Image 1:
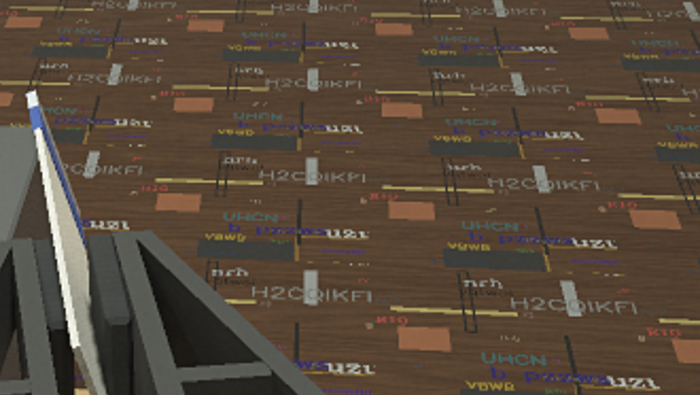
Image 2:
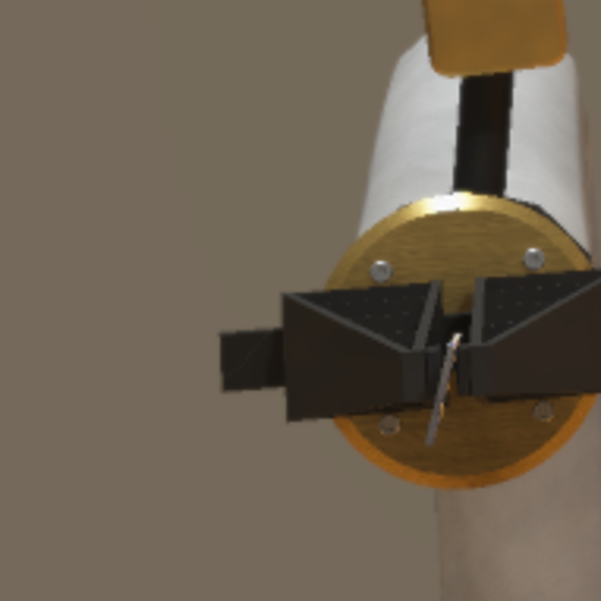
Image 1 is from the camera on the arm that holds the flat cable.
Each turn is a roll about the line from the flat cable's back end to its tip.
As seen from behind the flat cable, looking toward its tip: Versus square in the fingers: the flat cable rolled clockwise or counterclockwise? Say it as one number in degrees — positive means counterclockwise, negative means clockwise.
16
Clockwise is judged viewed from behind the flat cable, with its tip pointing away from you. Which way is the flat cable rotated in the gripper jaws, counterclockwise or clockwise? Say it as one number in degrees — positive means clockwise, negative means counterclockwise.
-16
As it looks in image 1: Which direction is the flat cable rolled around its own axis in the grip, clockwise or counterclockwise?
counterclockwise
